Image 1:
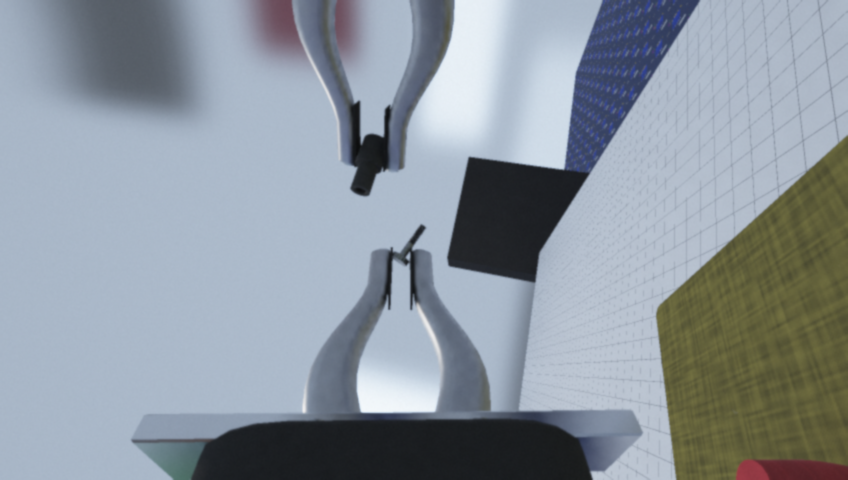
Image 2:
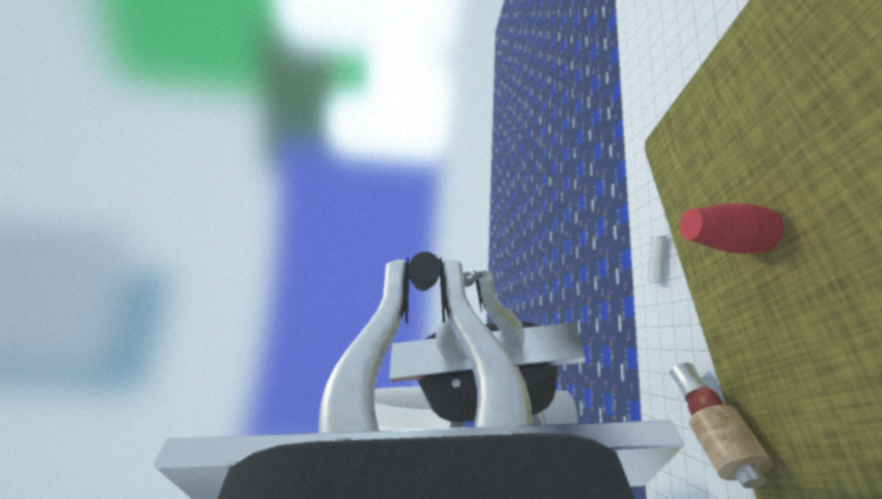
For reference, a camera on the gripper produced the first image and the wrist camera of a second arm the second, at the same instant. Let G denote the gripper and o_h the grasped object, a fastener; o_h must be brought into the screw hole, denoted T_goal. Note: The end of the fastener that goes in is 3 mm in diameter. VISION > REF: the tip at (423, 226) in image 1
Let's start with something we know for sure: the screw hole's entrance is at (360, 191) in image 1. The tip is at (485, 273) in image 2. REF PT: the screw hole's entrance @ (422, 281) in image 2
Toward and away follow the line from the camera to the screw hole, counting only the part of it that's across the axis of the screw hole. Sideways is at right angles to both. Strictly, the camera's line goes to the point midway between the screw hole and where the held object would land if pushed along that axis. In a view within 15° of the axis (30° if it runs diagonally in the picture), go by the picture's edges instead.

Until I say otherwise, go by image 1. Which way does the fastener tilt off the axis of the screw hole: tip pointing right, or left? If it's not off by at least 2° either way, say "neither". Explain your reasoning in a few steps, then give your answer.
Tip at (423, 226)
10 mm back along its center line: (409, 246)
If it were straight, that would be at (417, 249)
The difference has a component of 8.6 px left
At about 2.59 px/mm, that's 8.6 / 2.59 = 3.3 mm
Its back end leans asin(3.3 / 10) = 19° that way, so its tip points right
Answer: Right
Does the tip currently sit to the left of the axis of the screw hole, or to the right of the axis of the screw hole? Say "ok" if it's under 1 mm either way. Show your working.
Tip at (423, 226), screw hole at (360, 191)
Gap along the axis ≈ 7.1 mm
Pushed straight in, it lands at (427, 210)
Its miss has a component of 70.1 px right
Scale that way ≈ 2.53 px/mm
Offset = 70.1 / 2.53 = 27.7 mm
Answer: Right
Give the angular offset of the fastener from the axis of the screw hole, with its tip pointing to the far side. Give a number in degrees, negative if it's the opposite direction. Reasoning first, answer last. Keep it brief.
Tip at (423, 226)
10 mm back along its center line: (409, 246)
If it were straight, that would be at (417, 249)
The difference has a component of 1.1 px to the far side
At about 0.9 px/mm, that's 1.1 / 0.9 = 1.2 mm
Its back end leans asin(1.2 / 10) = 7° that way, so its tip points to the near side
Answer: -7
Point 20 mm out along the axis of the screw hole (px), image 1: (344, 236)
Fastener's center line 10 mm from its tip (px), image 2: (473, 277)
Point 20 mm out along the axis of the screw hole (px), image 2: (421, 291)
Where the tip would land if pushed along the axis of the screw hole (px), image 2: (488, 269)
